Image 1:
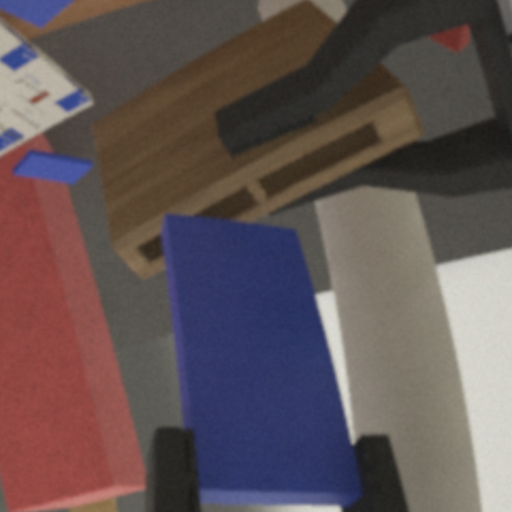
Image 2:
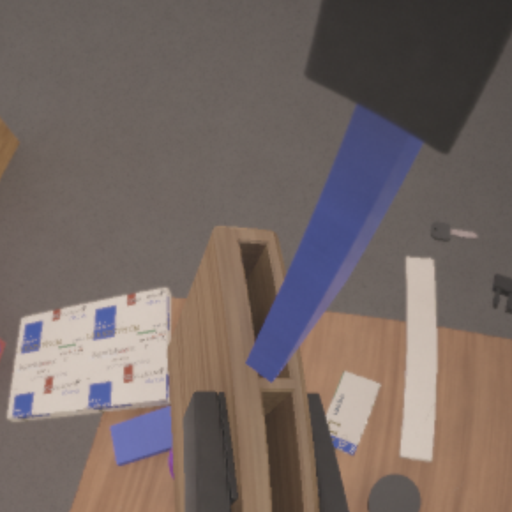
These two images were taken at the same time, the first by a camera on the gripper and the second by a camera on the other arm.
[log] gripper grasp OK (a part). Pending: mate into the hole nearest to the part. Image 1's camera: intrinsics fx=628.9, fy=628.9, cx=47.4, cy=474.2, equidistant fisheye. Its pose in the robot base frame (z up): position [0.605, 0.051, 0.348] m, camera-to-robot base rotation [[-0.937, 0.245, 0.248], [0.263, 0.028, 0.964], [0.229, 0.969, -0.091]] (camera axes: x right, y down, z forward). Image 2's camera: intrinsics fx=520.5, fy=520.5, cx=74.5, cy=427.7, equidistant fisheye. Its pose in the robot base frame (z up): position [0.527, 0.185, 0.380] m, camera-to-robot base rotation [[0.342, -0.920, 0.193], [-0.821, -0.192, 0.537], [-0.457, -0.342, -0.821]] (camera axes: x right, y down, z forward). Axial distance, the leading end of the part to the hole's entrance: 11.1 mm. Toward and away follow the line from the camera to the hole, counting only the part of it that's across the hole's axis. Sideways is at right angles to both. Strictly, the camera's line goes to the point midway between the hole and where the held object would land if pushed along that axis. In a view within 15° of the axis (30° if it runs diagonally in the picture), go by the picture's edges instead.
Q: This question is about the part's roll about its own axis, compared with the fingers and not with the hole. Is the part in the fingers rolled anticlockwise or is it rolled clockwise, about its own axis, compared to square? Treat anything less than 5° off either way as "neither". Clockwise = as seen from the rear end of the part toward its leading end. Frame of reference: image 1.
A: neither
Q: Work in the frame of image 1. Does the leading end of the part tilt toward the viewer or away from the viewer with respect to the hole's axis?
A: Toward
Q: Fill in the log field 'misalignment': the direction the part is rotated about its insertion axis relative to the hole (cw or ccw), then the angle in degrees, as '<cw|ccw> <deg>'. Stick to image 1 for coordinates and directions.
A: cw 42
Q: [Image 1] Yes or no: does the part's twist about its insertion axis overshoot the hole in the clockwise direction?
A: Yes
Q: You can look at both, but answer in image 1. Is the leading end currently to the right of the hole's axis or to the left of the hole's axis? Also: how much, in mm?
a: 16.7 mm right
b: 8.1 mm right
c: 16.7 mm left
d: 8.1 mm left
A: b
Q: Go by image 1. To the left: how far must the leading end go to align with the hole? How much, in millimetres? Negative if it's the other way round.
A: 8.1
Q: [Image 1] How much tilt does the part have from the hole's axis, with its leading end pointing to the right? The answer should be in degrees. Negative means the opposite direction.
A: 5
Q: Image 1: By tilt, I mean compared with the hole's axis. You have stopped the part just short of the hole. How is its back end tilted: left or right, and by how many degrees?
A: Left, 5°
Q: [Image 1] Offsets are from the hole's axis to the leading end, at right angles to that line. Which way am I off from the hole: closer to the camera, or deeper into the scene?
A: Closer to the camera.
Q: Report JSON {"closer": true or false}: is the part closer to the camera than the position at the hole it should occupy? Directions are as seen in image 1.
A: {"closer": true}
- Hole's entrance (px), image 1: (196, 226)
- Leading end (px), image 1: (229, 229)
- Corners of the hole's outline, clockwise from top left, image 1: (136, 248), (246, 187), (258, 205), (150, 264)
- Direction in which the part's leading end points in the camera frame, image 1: [0.02, -0.91, 0.42]
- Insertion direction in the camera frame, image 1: [-0.02, -0.86, 0.51]
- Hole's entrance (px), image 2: (265, 304)
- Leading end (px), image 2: (300, 318)
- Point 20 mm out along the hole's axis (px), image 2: (296, 257)
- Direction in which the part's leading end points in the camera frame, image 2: [0.06, 0.37, 0.93]
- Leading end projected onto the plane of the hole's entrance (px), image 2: (282, 340)
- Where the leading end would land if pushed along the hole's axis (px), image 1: (220, 204)
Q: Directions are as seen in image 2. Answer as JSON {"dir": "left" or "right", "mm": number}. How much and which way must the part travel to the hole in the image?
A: {"dir": "left", "mm": 8.0}
